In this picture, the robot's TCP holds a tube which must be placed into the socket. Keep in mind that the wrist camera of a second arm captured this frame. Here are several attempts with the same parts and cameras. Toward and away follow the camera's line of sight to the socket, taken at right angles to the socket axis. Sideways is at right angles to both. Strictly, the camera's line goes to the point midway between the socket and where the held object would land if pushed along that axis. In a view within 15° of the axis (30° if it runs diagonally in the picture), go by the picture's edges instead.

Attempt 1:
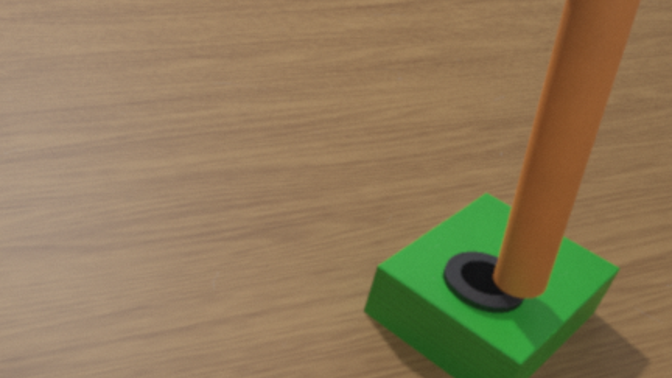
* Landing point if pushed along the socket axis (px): (516, 288)

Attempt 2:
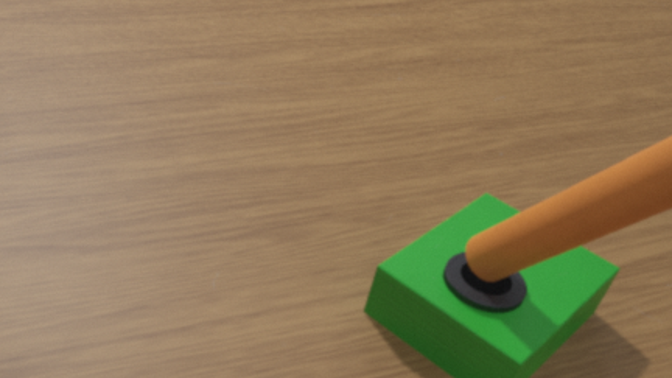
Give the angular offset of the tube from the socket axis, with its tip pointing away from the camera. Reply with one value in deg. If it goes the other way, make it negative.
16
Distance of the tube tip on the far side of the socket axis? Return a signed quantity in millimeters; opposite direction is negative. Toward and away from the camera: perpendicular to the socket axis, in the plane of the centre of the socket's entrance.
4.1
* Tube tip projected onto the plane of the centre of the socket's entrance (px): (481, 268)

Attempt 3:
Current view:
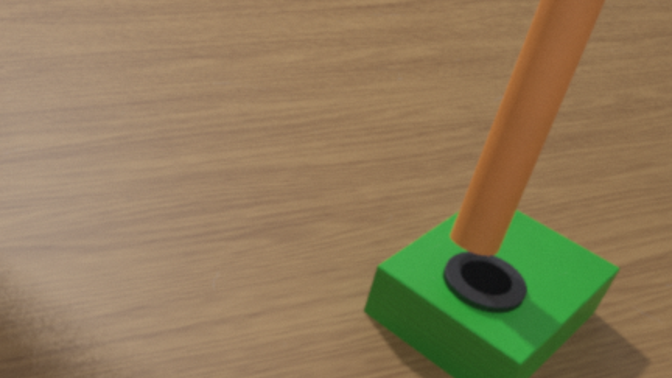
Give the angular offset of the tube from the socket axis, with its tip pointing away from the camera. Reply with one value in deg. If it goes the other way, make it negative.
-12
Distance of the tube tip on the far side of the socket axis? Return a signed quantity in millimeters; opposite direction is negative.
6.9
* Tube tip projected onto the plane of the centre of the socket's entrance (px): (468, 258)

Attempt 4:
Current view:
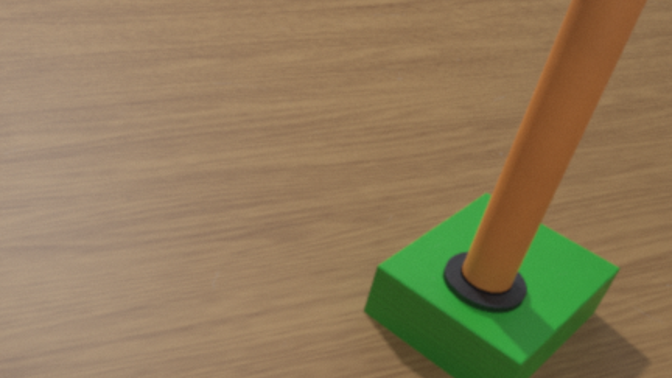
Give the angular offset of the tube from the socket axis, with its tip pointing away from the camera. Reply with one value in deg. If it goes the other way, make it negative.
0
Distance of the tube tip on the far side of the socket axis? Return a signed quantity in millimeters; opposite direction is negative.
-0.1
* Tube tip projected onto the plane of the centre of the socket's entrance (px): (486, 277)

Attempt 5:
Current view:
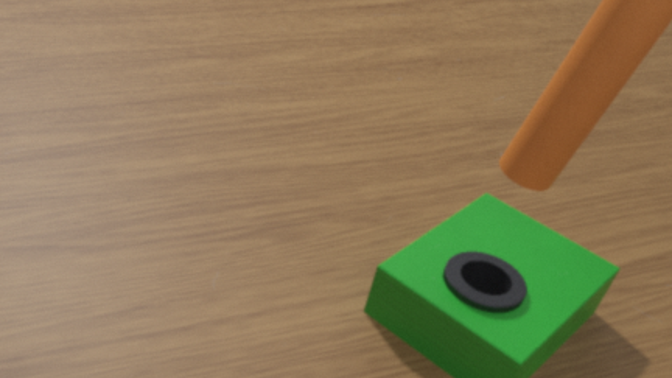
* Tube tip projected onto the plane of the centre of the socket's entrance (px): (480, 275)

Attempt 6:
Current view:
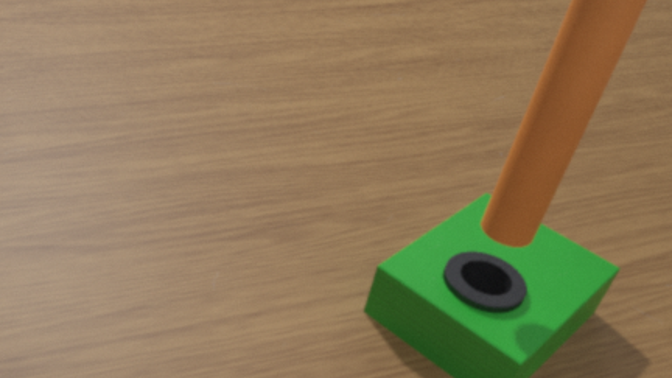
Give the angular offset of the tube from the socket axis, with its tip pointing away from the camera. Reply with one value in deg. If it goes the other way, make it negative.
0
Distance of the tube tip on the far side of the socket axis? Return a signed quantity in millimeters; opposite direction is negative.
0.0
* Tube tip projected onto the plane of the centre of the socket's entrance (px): (486, 277)

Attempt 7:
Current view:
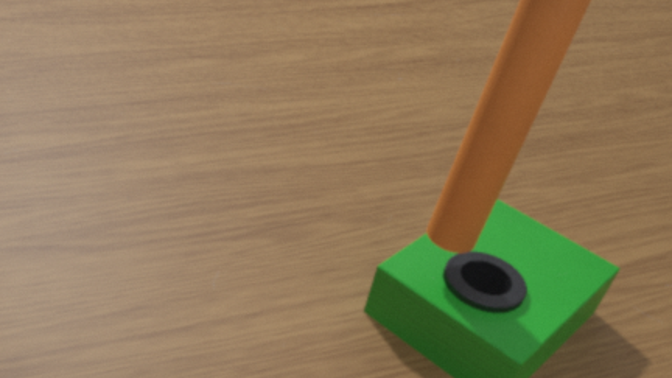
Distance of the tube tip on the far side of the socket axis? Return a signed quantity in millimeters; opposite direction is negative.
0.5
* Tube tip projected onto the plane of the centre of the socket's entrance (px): (442, 259)

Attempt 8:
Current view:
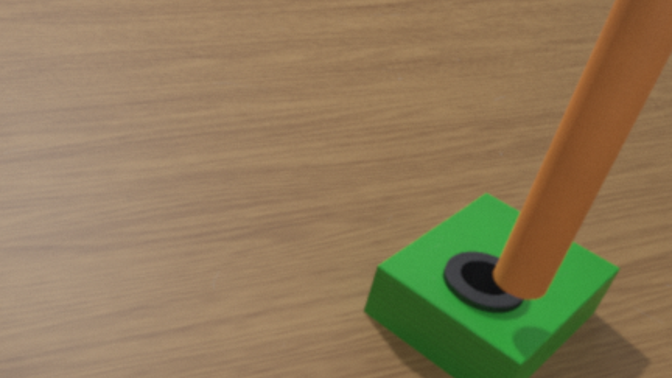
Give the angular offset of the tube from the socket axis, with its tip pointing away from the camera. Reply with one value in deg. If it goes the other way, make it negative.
0
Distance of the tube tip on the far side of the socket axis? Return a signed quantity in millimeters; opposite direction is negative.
-9.0
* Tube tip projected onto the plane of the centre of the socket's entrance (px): (508, 304)
